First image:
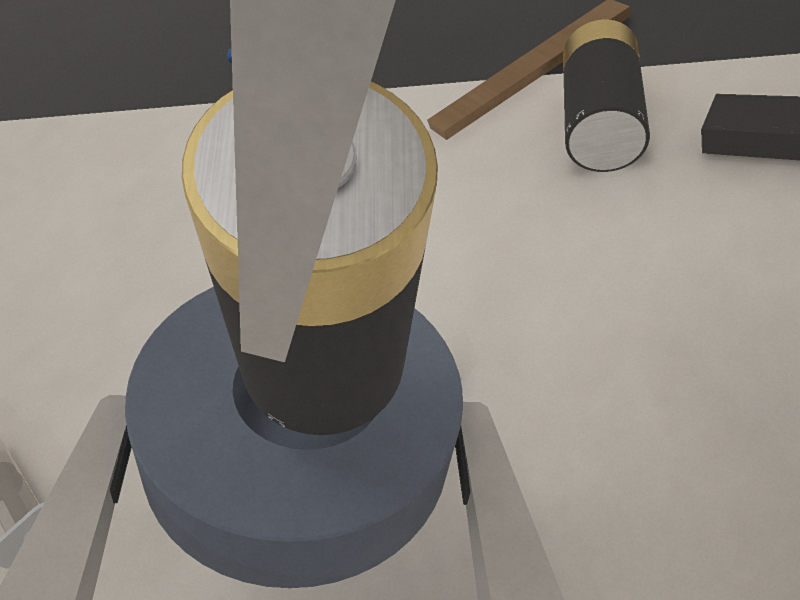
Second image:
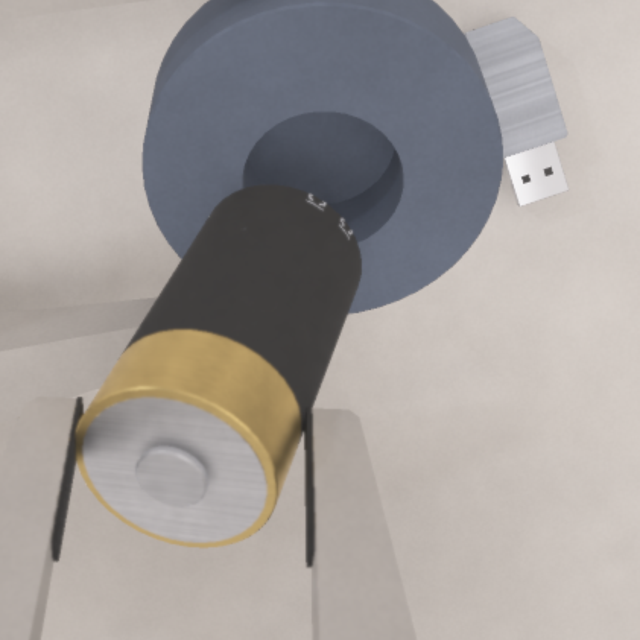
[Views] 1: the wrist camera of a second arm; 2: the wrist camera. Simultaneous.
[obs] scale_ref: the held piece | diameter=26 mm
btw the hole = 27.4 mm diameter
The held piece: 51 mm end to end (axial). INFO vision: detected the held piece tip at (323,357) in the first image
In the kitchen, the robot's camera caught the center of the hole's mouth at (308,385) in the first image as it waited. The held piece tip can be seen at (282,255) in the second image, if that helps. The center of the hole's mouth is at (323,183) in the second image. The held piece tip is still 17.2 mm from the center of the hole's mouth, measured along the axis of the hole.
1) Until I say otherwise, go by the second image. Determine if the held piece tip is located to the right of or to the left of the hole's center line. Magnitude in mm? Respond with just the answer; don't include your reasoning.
7.2 mm left

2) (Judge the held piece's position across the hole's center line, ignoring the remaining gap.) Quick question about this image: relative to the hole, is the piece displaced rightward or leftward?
It's displaced leftward.

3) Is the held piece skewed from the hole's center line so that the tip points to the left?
No

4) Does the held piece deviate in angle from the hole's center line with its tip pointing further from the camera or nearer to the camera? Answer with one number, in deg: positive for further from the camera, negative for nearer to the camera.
1.8

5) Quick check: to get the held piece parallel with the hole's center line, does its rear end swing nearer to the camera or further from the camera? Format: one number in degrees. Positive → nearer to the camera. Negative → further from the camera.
-1.8

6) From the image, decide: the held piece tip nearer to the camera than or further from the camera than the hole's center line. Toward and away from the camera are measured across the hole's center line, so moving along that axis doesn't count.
Further

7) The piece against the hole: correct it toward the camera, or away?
toward the camera
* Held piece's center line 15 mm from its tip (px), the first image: (320,315)
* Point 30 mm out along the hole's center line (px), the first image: (311,268)
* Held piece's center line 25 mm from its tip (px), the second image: (235,350)
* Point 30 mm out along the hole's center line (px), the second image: (330,287)
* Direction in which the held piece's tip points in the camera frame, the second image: [0.20, -0.52, 0.83]
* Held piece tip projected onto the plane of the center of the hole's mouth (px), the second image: (281,198)
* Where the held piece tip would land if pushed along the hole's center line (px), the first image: (320,418)

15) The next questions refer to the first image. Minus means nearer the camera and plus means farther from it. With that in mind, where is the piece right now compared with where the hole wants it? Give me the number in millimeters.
-7.3 mm

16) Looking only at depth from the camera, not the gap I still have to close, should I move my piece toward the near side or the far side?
Toward the far side.
